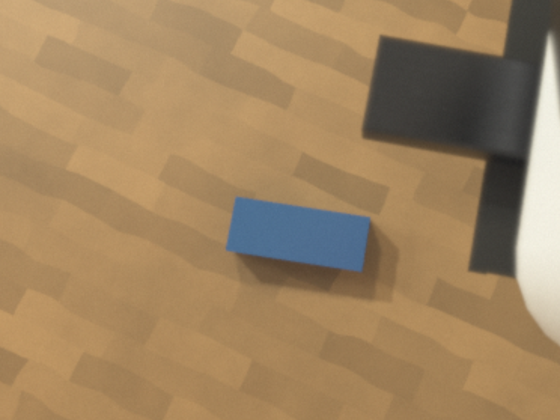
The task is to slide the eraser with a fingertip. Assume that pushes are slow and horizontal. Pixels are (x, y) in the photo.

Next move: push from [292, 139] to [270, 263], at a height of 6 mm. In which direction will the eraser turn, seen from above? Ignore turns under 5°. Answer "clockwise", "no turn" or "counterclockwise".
counterclockwise
